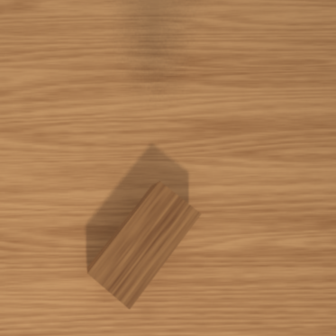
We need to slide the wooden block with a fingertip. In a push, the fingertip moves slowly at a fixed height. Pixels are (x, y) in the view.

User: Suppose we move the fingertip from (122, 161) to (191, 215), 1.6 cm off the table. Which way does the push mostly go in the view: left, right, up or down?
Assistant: right

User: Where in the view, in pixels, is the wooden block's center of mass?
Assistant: (141, 241)

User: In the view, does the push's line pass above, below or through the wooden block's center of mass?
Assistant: Above it

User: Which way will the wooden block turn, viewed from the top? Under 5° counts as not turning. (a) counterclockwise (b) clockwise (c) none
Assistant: b
